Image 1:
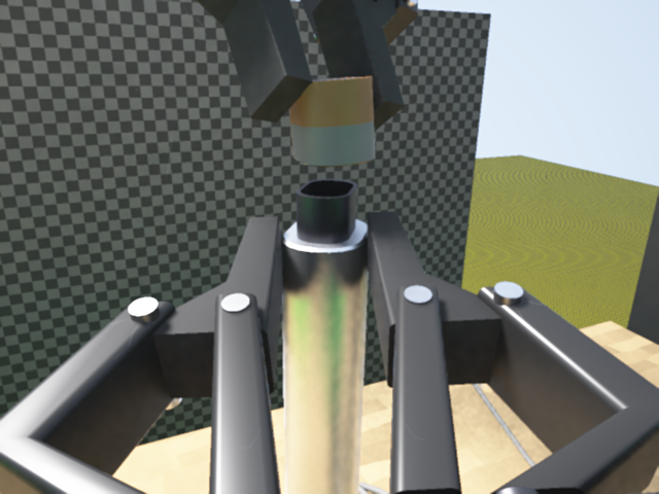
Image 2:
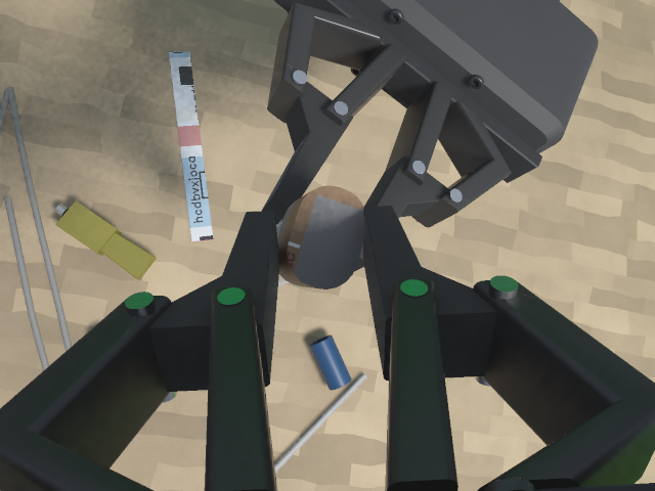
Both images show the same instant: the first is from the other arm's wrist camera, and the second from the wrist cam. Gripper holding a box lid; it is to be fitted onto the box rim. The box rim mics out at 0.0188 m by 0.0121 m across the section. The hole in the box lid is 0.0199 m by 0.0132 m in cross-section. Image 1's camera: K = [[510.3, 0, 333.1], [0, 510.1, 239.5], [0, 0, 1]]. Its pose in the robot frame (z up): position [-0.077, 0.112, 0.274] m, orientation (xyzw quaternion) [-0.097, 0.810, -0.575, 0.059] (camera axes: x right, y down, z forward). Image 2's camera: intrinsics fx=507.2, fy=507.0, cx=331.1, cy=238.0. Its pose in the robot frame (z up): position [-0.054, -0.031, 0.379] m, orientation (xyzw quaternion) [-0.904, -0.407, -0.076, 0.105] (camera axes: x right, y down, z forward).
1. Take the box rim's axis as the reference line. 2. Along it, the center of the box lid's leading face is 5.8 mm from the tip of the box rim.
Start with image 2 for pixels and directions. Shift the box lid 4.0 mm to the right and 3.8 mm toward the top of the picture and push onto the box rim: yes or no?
No. Tilt the box lid's tail end 4° to the left and 3° toward the top of the picture, pivoting on its leading end. Twist it 31° clockwise, as seen from its tail end. Then make that move, and guide it straight on.
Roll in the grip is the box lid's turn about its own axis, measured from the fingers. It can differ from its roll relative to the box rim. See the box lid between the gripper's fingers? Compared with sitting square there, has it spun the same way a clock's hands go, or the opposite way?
It has spun the same way as a clock's hands, by 19°.
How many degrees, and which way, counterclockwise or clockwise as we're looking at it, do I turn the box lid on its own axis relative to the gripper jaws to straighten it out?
19 degrees counterclockwise
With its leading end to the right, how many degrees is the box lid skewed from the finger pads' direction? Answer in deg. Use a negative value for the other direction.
-15
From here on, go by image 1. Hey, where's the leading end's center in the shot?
(333, 158)
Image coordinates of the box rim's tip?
(327, 188)
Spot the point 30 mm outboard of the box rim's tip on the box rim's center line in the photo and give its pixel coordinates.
(329, 45)
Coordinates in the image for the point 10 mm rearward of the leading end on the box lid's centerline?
(330, 113)
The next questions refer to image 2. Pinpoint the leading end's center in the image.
(309, 241)
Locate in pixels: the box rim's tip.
(320, 230)
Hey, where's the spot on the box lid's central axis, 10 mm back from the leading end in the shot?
(319, 239)
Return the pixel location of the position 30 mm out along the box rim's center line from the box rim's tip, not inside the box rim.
(348, 211)
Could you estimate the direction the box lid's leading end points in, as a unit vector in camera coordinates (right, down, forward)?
[-0.28, 0.07, 0.96]
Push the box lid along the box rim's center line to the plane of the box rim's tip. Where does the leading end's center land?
(305, 244)
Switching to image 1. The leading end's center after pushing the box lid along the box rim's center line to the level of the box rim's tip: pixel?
(332, 182)
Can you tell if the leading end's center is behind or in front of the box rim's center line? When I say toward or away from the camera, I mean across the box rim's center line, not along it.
Behind
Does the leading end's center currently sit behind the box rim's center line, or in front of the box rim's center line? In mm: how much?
Behind, 5.4 mm
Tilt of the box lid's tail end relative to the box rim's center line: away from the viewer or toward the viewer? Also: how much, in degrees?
Away, 1°
